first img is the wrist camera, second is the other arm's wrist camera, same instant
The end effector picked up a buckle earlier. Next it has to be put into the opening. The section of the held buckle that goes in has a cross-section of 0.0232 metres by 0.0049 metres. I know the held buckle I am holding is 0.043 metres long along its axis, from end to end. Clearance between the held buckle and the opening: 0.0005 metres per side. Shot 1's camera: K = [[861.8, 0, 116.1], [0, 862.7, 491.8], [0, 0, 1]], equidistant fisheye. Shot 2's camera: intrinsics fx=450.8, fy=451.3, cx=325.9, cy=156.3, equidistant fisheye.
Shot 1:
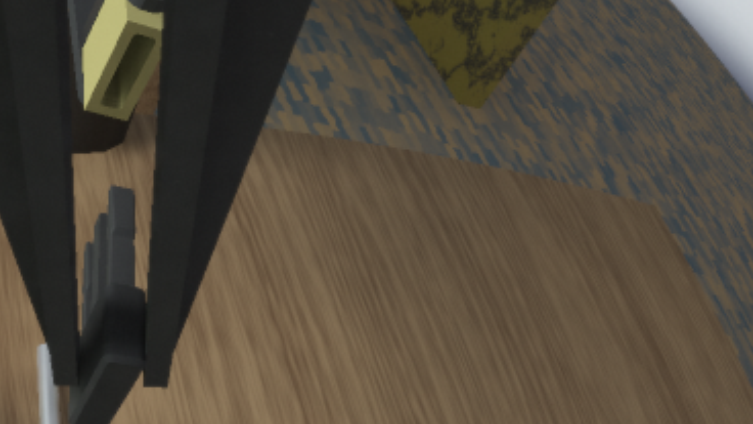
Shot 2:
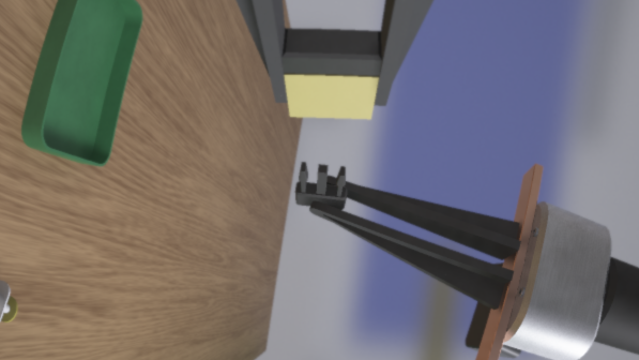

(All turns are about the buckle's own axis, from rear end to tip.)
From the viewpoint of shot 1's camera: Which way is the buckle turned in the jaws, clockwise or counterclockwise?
clockwise
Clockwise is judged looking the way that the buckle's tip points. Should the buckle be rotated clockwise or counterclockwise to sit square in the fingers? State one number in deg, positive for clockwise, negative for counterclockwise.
-16
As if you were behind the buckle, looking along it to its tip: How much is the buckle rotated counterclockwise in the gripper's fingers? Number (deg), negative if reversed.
-16
